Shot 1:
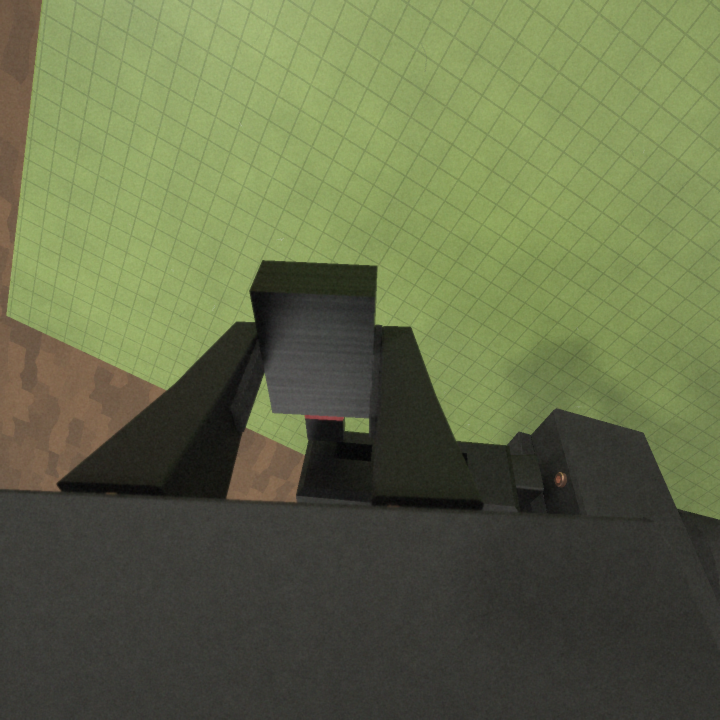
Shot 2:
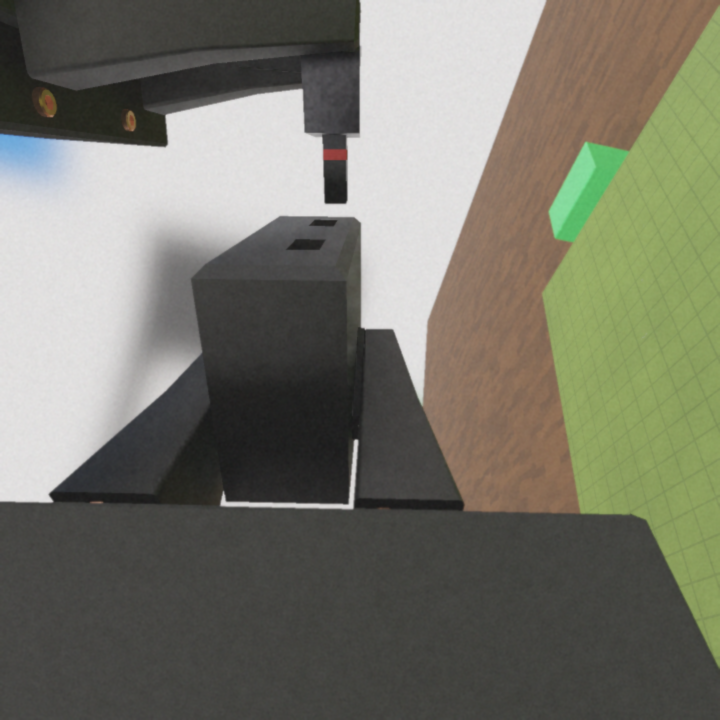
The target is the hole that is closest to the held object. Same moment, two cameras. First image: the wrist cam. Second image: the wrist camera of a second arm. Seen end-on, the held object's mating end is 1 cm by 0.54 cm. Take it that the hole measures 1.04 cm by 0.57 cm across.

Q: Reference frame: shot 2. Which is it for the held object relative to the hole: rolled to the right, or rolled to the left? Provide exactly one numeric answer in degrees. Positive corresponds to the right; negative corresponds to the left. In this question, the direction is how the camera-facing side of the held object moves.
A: 2

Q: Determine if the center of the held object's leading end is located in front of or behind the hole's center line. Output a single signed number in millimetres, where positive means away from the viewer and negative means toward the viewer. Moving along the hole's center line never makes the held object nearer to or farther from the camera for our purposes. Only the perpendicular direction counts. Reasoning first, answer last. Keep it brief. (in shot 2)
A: Shot 2: tip at (336, 202), hole at (323, 222)
Shot 1: tip at (326, 433), hole at (353, 451)
Let g be the gap along the axis, d the offset away from shot 2's camera, and s the offset to the right in shot 2
s ≈ 3.2 mm
In shot 2 it looks 4.7 mm out along the axis: 0.99 g + 0.14 d = 4.7
In shot 1 it looks -7.6 mm across the axis (right is positive): -1.0 d = -7.6
Solving: g = 3.7 mm, d = 7.6 mm
Answer: 7.6

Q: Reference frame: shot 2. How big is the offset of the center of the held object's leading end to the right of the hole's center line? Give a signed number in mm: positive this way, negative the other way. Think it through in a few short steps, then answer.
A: Tip at (336, 202), hole at (323, 222)
Gap along the axis ≈ 3.8 mm
Pushed straight in, it lands at (336, 218)
Its miss has a component of 13.3 px to the right
Scale that way ≈ 4.17 px/mm
Offset = 13.3 / 4.17 = 3.2 mm
Answer: 3.2

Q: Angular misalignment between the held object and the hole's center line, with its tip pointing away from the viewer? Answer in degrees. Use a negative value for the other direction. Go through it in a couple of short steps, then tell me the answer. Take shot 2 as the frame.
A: If it were straight, the held object would be seen about 84° from end-on
It's seen about 85° from end-on
Its back end leans 85 - 84 = 1° away from the viewer, so its tip points toward the viewer
Answer: -1
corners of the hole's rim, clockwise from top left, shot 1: (336, 441), (372, 444), (370, 461), (333, 458)
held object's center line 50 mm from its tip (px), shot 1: (316, 284)
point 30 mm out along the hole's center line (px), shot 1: (354, 376)
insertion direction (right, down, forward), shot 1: [-0.03, 0.73, 0.68]
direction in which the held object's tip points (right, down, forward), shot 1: [-0.02, 0.73, 0.68]
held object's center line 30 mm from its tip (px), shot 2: (333, 57)
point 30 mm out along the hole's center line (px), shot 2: (319, 72)
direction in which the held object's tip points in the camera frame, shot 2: [-0.01, 0.91, 0.41]
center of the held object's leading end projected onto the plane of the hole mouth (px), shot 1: (327, 441)

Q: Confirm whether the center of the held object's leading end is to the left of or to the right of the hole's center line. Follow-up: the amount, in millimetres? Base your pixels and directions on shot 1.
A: left, 7.4 mm

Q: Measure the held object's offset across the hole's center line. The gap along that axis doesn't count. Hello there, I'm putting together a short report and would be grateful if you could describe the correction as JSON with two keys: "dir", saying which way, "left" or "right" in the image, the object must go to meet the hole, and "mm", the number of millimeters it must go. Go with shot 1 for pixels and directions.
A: {"dir": "right", "mm": 7.4}
